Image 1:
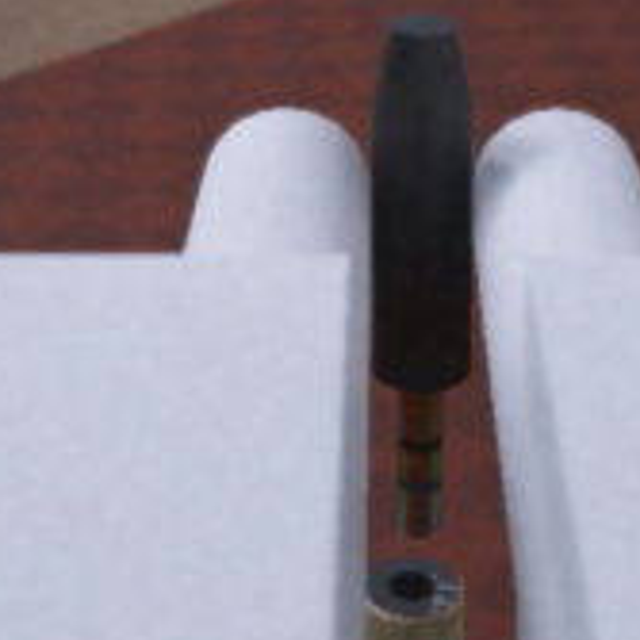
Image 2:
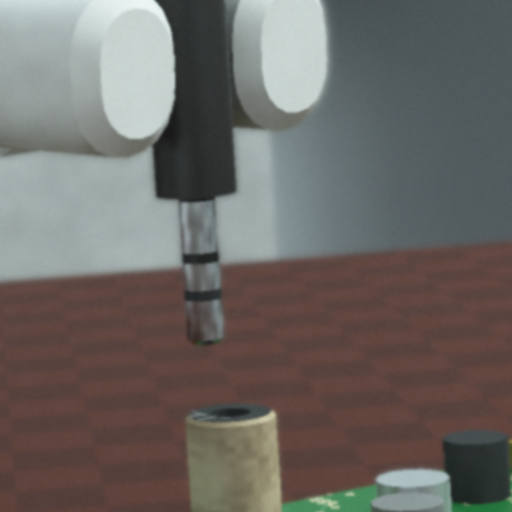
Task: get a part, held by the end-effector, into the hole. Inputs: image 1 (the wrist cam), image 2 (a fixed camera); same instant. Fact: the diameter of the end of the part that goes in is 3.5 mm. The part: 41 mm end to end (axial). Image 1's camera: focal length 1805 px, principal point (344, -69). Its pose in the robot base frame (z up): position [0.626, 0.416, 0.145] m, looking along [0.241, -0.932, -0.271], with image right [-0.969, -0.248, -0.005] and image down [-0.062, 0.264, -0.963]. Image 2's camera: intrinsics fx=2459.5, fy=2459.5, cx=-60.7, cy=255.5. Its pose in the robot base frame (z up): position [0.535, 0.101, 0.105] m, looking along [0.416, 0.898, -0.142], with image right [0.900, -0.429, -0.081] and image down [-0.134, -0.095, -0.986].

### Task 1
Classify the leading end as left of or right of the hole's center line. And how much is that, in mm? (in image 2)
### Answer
left, 1.8 mm
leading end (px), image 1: (419, 529)
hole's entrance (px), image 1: (412, 586)
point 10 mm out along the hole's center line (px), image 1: (412, 476)
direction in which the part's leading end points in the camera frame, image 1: [0.01, 0.96, 0.27]
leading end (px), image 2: (206, 342)
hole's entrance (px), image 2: (230, 413)
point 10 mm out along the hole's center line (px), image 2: (223, 307)
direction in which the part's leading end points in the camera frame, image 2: [0.08, 0.99, 0.14]
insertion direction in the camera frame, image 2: [0.08, 0.99, 0.14]
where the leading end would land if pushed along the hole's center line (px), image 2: (210, 411)
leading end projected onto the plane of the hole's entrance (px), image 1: (419, 602)

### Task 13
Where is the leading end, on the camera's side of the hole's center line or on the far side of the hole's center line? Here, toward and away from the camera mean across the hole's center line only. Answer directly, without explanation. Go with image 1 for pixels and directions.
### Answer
camera's side
